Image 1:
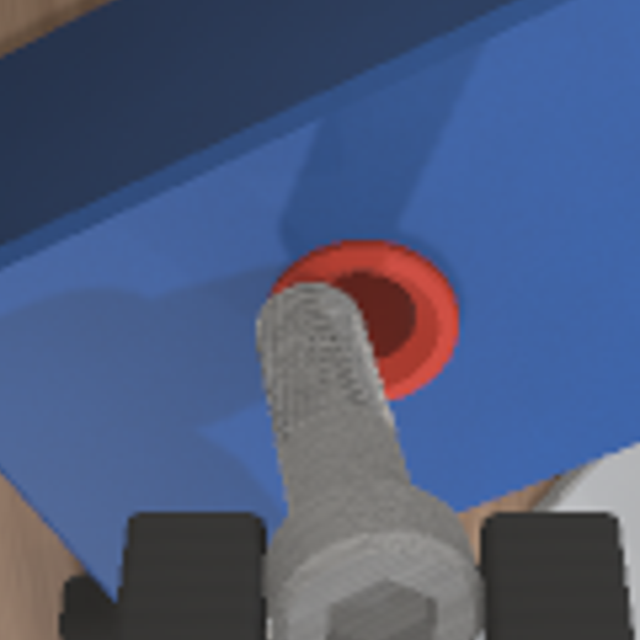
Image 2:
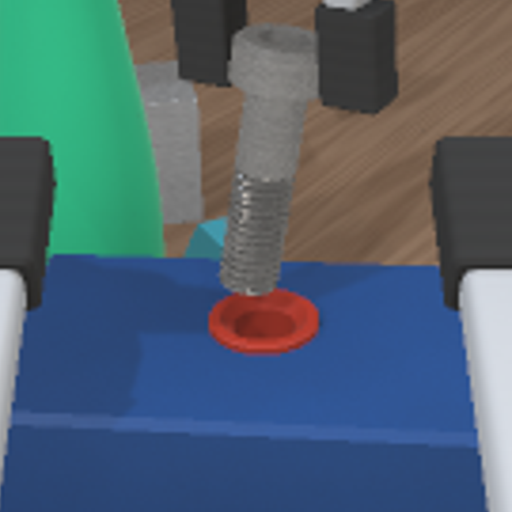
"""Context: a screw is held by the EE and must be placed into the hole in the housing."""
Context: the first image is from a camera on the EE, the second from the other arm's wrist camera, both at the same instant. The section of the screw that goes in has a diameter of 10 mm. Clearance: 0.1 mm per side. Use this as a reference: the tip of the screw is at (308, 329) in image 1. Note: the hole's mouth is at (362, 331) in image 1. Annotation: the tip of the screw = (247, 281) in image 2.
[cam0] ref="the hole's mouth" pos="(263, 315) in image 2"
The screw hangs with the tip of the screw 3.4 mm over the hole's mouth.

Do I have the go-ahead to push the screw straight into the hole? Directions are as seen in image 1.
No. Tilt the screw's back end 6.5° to the left and 6.6° further from the camera, pivoting on its tip. Shift the screw 4.8 mm to the right and 3.1 mm further from the camera. Then push it straight in.

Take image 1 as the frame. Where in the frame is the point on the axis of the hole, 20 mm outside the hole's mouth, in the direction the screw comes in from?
(370, 476)

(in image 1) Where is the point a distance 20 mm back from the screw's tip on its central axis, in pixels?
(339, 454)

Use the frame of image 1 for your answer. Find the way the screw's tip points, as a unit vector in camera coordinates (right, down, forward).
[-0.15, -0.62, 0.77]

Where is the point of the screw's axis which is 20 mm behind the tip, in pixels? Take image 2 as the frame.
(265, 170)

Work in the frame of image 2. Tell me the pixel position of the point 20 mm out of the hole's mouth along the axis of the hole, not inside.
(261, 206)

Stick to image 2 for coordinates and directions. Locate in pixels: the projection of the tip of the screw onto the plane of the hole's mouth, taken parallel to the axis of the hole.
(248, 299)

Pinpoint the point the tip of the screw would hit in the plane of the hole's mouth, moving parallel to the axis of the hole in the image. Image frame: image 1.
(308, 306)
